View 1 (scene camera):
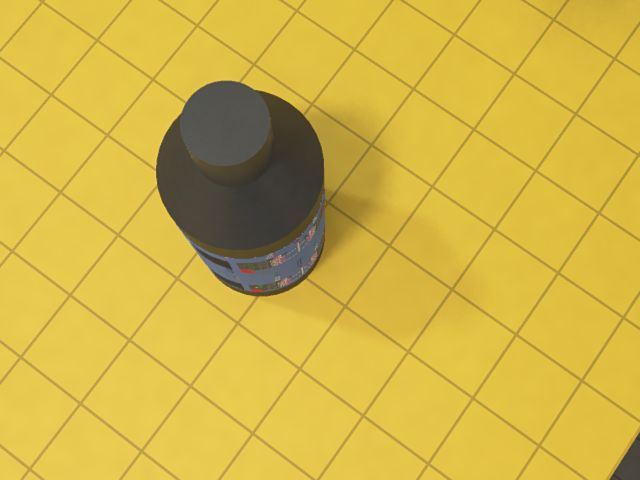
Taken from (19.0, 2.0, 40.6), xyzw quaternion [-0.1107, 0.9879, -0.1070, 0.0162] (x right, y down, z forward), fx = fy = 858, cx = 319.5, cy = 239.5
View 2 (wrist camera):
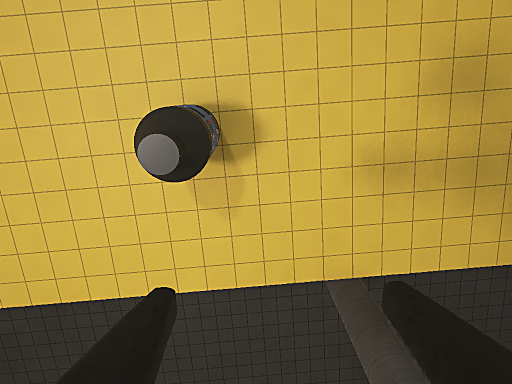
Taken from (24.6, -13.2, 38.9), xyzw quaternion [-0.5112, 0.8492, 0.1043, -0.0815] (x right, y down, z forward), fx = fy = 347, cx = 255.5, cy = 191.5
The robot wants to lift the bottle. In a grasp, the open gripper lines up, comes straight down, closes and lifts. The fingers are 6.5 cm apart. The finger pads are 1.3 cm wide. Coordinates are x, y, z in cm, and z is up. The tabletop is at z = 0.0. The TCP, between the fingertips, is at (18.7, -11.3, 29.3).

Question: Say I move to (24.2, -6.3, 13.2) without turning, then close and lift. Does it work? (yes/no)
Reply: yes

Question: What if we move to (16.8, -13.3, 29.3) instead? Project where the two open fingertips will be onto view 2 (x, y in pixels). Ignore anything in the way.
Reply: (261, 320) and (461, 314)

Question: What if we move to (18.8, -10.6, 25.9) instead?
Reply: (176, 261) and (334, 257)

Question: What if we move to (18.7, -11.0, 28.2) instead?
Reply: (174, 288) and (362, 283)

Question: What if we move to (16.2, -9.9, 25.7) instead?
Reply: (194, 313) and (343, 309)

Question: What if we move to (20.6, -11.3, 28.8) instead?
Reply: (148, 247) and (354, 242)

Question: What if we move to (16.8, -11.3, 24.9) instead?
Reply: (216, 279) and (361, 275)

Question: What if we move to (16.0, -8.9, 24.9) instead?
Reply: (179, 315) and (319, 311)
